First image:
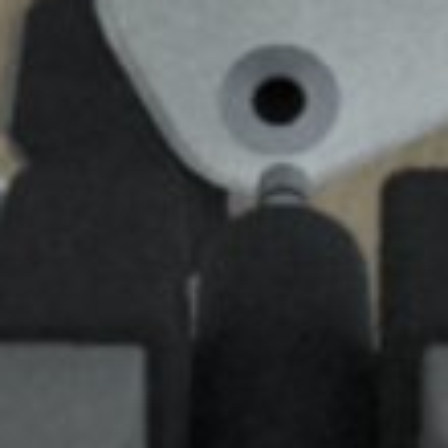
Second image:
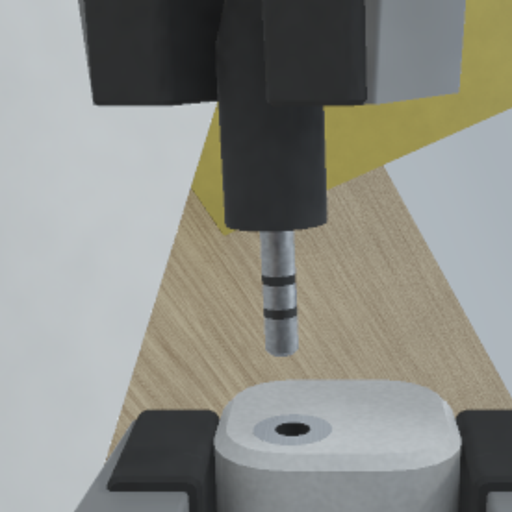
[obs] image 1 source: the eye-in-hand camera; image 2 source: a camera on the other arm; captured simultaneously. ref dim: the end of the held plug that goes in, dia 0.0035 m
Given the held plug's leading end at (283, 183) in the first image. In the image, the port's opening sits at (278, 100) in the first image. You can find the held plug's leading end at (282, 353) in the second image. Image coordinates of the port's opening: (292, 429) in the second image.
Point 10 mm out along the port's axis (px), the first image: (283, 159)
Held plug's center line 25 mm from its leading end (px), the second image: (271, 114)
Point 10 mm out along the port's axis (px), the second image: (291, 342)
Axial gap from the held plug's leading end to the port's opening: 9.4 mm
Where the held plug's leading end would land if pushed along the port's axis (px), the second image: (283, 435)
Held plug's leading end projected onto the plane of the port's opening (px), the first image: (279, 126)
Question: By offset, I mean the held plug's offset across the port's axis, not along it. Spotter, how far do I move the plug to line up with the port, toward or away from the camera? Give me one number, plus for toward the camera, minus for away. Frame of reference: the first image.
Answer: +2.0 mm
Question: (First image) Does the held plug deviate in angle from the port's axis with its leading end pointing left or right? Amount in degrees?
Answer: Right, 2°
